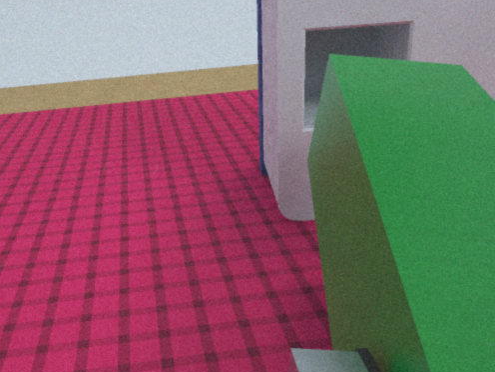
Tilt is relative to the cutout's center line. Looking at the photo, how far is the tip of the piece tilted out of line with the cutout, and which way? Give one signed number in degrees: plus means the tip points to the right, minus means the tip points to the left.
6°
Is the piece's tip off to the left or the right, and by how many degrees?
The right, 6°
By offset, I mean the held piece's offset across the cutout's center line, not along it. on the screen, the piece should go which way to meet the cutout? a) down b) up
b
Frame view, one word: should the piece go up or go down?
up
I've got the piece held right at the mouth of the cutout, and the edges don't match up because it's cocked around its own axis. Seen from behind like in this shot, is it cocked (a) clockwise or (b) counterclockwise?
a
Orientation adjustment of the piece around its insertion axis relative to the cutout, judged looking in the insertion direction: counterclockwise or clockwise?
counterclockwise
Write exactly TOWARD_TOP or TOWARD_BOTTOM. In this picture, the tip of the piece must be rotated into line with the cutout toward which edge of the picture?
TOWARD_BOTTOM
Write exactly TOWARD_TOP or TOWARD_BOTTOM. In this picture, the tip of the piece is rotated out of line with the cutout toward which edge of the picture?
TOWARD_TOP
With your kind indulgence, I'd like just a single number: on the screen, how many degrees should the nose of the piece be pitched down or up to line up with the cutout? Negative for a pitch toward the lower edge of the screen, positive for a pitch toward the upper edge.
-11°
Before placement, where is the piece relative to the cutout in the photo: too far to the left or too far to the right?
It's too far to the left.
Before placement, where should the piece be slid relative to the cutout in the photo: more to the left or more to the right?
It should be slid more to the right.
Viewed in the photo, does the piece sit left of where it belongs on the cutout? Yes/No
Yes
